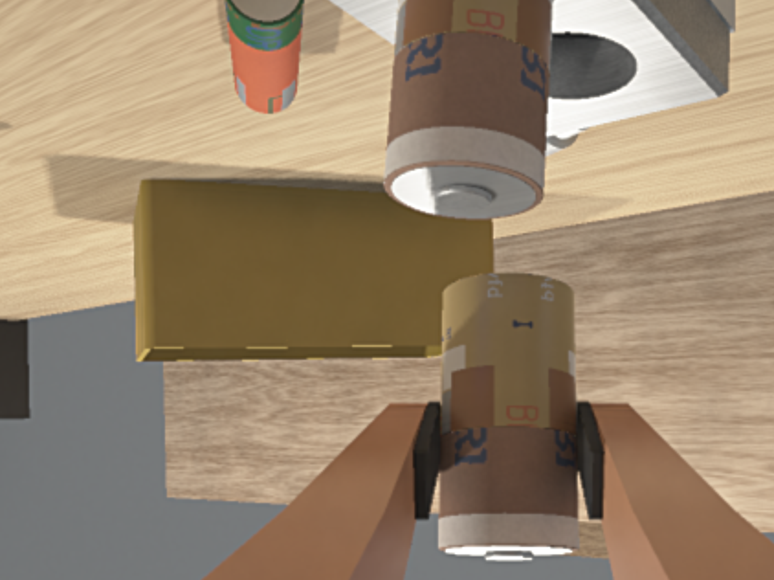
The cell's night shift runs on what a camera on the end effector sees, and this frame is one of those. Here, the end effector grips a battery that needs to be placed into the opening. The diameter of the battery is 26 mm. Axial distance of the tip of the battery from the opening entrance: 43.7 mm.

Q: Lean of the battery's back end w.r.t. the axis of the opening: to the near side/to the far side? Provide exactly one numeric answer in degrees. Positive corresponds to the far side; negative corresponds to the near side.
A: -5
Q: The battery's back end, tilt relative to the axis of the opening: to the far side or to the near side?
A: Near side
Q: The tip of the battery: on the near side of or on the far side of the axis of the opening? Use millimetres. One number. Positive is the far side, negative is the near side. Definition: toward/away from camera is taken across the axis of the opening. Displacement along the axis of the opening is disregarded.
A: 8.8
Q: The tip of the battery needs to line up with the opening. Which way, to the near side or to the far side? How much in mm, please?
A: Near side, 8.8 mm
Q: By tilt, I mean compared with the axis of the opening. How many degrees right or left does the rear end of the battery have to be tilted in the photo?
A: 3° left.
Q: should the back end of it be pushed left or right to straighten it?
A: left
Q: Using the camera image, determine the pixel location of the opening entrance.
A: (568, 68)
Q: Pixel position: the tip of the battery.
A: (508, 294)
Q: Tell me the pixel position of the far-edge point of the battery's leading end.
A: (509, 314)
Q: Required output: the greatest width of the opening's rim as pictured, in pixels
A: 138 px
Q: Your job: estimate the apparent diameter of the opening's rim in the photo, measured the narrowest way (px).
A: 68 px
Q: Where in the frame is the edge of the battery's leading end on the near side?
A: (507, 271)
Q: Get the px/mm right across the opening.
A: 5.1
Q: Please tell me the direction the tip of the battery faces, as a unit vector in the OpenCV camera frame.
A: [0.00, -0.97, 0.24]
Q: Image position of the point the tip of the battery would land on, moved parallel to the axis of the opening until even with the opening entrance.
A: (519, 87)
